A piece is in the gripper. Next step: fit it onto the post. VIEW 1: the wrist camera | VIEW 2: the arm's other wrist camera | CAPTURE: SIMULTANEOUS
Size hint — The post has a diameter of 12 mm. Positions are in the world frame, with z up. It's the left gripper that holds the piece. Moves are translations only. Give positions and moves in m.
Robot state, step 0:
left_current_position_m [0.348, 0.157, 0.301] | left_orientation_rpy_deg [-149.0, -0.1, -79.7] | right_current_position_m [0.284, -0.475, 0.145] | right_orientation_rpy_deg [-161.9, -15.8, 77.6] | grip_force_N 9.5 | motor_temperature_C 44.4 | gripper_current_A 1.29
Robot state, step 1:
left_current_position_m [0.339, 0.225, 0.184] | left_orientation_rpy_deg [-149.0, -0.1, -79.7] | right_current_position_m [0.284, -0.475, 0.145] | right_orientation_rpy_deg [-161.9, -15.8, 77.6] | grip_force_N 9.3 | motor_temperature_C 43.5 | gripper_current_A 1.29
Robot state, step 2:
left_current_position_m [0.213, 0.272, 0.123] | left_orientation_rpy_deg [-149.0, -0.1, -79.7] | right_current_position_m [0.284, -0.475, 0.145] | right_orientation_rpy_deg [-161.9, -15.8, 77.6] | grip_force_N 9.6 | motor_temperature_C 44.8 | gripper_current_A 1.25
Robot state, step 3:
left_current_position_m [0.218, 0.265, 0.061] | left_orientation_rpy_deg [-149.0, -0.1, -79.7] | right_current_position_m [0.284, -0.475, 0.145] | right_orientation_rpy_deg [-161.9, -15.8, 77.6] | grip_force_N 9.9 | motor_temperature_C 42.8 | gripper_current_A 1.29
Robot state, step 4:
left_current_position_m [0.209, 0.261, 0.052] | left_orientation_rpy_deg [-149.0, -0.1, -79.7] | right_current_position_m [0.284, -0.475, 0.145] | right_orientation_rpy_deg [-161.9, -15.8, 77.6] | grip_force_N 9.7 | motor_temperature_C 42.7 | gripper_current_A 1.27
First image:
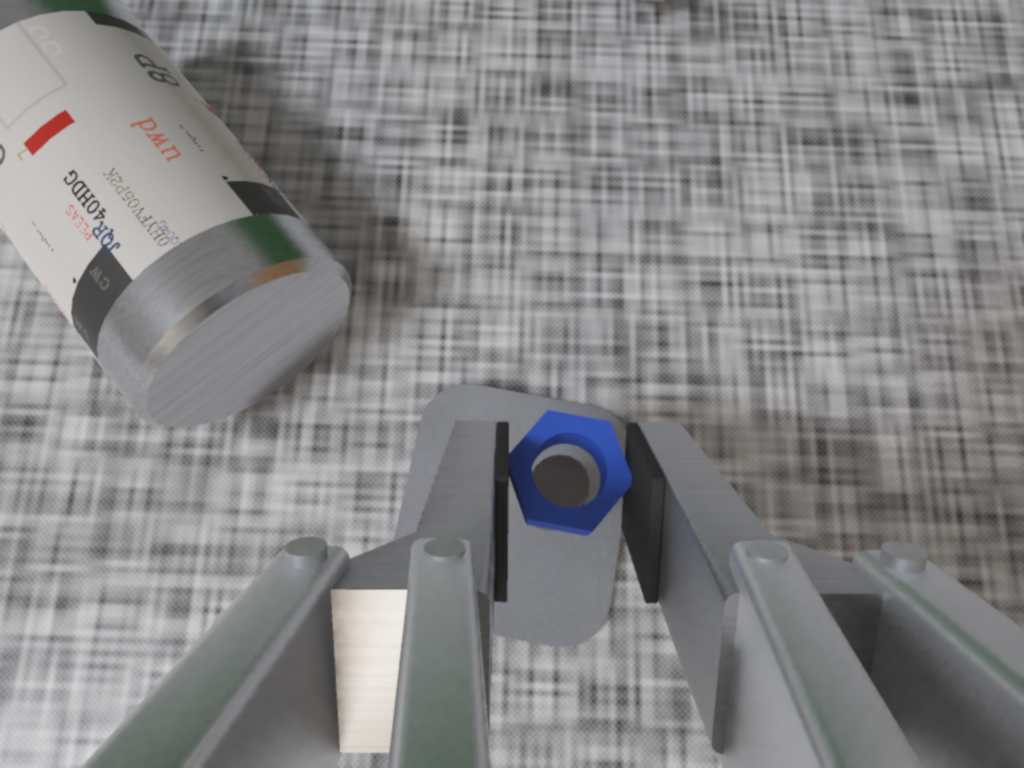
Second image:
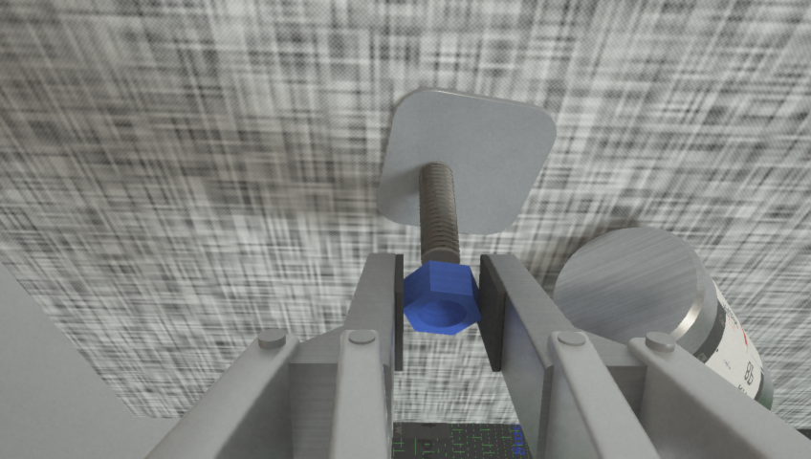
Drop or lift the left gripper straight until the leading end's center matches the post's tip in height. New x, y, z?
[0.209, 0.261, 0.044]
